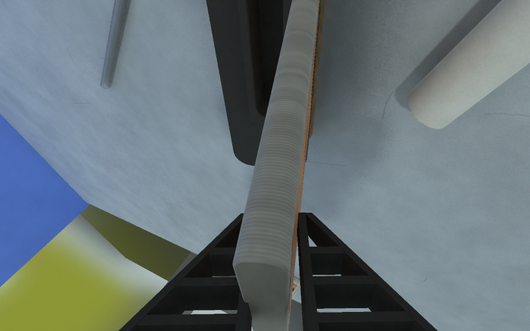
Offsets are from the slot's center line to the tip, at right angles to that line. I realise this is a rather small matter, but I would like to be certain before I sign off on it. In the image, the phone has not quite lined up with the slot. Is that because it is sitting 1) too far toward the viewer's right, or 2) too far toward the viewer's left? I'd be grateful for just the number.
1

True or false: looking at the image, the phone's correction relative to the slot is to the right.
False

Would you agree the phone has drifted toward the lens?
Yes
